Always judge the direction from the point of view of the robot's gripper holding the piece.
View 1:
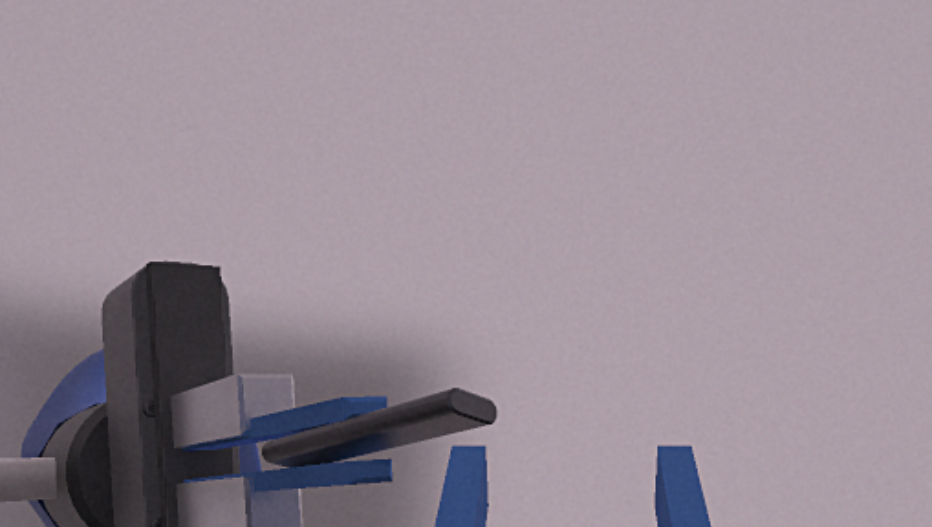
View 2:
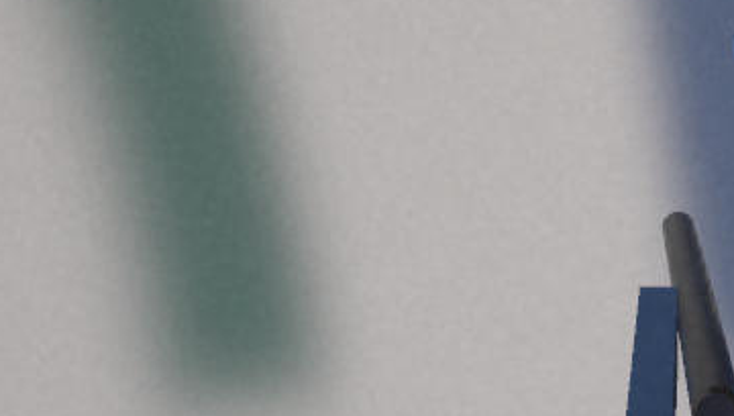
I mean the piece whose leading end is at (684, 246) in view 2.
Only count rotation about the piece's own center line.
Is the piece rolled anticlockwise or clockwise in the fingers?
Anticlockwise
